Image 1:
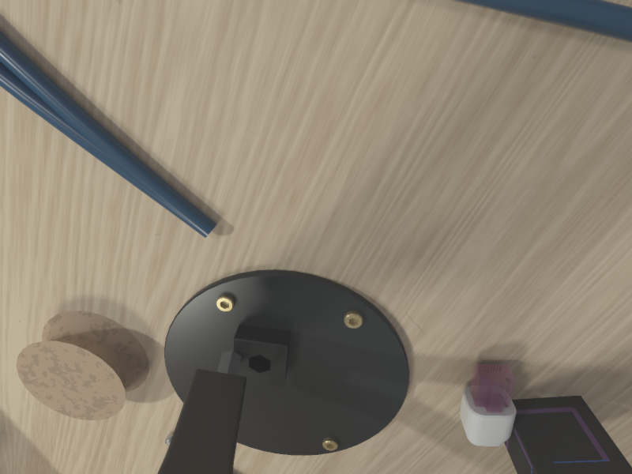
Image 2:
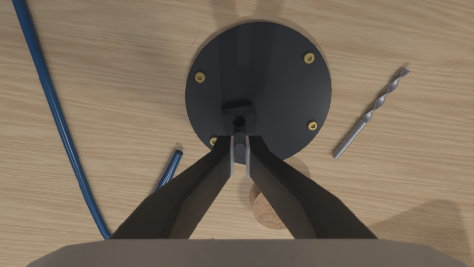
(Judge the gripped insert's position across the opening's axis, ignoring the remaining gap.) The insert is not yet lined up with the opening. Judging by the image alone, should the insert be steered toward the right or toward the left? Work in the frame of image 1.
Toward the right
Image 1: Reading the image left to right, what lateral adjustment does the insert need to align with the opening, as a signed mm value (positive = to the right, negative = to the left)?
+11 mm
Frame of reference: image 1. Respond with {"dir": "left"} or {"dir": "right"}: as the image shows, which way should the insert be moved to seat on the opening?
{"dir": "right"}
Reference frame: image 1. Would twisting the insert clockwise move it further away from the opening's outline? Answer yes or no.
Yes
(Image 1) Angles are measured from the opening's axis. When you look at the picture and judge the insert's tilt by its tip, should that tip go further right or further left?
The tip should go further right.
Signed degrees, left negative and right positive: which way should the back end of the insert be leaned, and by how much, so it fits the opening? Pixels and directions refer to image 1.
-6°
